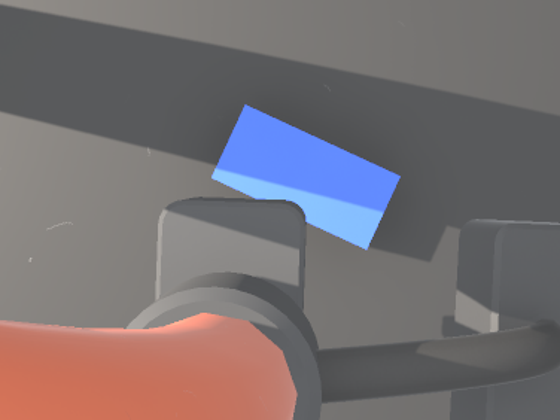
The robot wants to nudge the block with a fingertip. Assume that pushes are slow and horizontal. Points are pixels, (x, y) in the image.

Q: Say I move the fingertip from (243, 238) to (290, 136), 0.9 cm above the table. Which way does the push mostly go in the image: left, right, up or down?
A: up

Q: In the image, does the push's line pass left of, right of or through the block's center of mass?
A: Left of it

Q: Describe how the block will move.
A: It slides, and turns clockwise by about 50° (seen from above).
